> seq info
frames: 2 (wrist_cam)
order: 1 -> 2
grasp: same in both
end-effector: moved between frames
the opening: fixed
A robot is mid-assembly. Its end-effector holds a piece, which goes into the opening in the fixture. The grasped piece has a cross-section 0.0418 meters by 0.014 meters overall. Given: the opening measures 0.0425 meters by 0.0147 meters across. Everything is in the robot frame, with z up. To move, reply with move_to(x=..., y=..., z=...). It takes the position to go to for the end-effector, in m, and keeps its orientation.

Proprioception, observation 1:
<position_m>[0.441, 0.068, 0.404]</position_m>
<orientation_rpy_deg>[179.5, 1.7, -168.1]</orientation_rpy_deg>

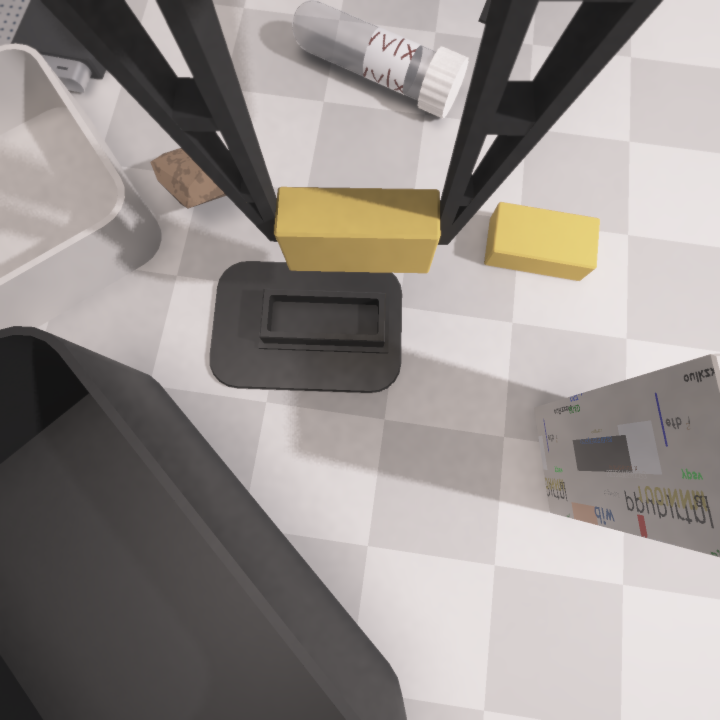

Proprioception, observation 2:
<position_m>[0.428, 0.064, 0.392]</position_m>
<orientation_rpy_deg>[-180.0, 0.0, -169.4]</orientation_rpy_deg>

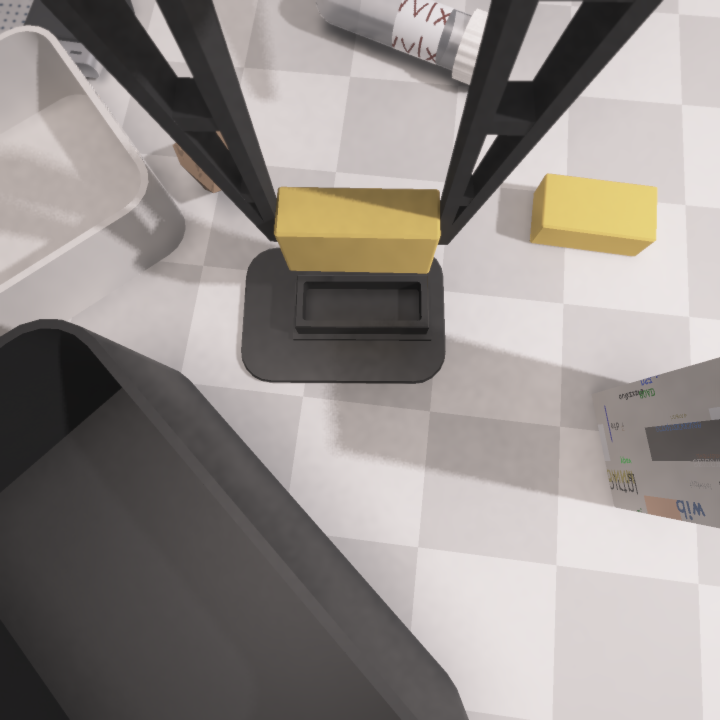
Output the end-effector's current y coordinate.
0.064 m
